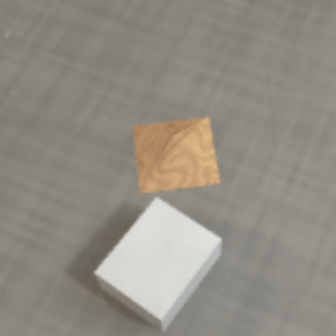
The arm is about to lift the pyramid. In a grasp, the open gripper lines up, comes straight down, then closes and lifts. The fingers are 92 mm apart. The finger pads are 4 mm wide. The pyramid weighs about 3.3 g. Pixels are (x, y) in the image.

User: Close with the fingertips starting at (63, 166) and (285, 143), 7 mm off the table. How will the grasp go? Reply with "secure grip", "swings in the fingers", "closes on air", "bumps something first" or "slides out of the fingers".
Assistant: slides out of the fingers
